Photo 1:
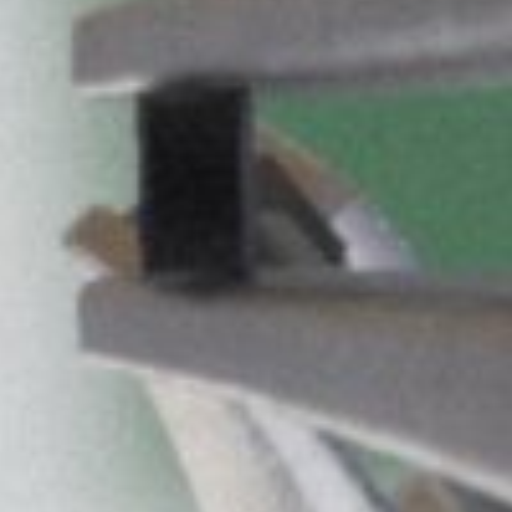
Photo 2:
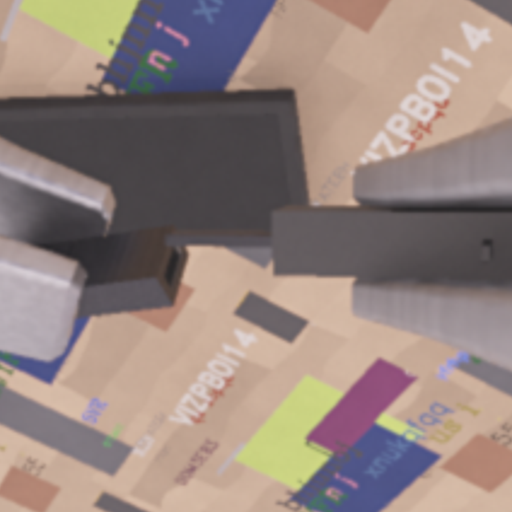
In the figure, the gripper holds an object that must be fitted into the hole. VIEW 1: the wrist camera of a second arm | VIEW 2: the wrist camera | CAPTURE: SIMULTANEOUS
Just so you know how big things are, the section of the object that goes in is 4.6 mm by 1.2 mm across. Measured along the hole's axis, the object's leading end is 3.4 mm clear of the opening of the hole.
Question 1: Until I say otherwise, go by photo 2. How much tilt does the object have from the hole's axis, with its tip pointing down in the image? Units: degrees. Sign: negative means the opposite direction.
-9
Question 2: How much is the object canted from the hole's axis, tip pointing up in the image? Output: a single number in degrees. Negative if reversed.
9
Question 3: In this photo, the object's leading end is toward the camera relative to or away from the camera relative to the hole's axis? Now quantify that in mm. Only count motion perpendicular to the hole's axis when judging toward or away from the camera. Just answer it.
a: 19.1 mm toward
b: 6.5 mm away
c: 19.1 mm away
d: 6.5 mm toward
d
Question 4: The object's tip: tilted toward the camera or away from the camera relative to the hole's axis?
Toward
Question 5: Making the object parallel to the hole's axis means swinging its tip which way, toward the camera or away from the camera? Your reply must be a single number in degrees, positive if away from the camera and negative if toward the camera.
6
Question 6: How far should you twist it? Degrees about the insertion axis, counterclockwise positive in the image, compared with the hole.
+39
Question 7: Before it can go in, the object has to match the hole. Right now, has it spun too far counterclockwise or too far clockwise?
clockwise
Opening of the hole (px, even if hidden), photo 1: (194, 186)
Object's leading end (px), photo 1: (317, 234)
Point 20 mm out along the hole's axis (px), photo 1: (192, 186)
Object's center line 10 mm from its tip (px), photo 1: (275, 234)
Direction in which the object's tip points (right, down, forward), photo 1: [0.04, -0.01, -1.00]
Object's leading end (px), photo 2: (171, 238)
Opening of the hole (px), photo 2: (173, 265)
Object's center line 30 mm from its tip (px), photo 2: (462, 242)
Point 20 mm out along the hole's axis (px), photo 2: (343, 242)
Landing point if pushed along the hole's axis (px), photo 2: (143, 242)
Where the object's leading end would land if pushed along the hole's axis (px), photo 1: (321, 236)
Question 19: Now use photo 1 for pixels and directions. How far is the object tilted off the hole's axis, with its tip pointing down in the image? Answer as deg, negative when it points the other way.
-1
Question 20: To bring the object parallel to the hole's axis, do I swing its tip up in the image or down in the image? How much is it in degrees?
Down, 1°
